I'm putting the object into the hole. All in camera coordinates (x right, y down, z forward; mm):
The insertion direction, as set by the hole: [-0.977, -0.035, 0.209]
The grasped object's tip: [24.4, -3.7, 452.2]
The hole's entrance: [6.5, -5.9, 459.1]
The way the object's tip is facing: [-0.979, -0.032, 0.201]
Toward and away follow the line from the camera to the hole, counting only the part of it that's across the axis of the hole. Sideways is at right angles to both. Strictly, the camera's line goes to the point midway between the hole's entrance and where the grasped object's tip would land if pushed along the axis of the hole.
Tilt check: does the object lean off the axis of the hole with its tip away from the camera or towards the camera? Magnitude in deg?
0 deg
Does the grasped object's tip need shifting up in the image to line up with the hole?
yes
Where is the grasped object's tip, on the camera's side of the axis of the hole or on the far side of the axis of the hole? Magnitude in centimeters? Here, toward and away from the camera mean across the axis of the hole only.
camera's side, 0.30 cm
